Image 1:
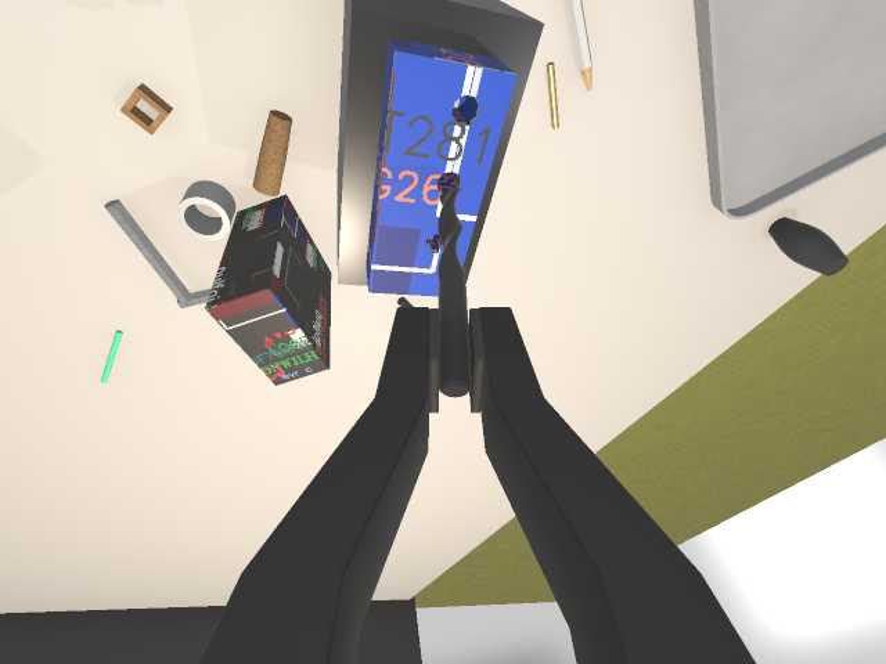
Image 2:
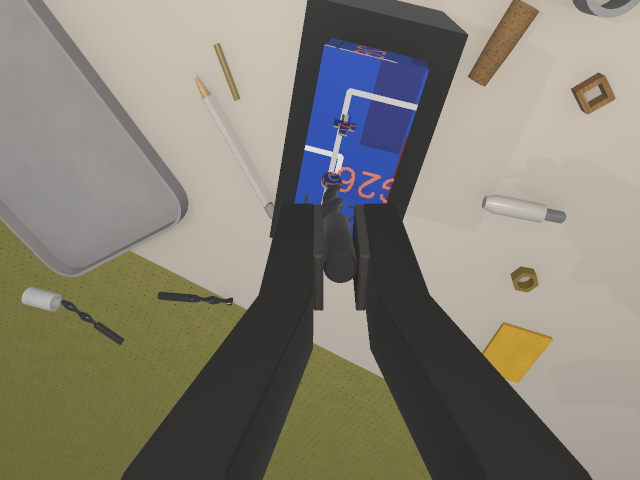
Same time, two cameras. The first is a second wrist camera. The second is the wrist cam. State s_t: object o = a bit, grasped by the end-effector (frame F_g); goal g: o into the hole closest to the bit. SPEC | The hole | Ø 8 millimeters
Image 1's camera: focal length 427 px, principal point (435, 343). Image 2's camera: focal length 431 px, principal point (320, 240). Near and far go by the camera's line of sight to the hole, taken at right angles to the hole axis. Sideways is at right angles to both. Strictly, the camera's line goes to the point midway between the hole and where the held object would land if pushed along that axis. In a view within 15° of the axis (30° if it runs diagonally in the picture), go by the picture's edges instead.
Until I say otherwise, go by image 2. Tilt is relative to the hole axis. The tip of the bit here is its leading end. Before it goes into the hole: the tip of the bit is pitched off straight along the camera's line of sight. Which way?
Away from the lens
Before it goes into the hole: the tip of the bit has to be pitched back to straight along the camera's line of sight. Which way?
Toward the lens
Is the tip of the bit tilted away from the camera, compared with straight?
Yes
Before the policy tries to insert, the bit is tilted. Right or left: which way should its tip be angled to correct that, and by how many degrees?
Right, 6 degrees
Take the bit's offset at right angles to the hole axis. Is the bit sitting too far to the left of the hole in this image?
No
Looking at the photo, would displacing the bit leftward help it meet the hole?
Yes
